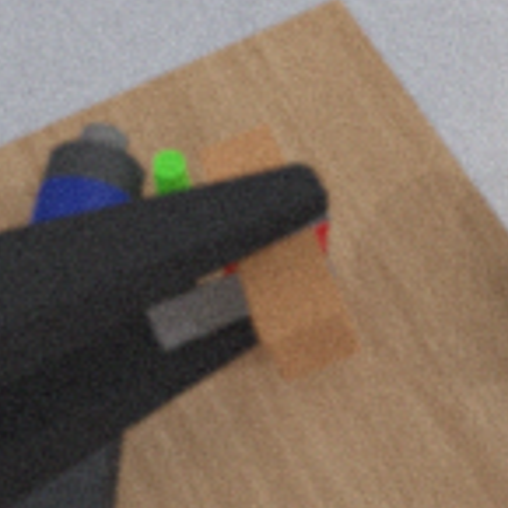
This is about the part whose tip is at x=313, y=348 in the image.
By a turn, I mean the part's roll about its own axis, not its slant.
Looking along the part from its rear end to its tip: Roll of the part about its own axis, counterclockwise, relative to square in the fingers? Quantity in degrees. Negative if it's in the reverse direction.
-11.7
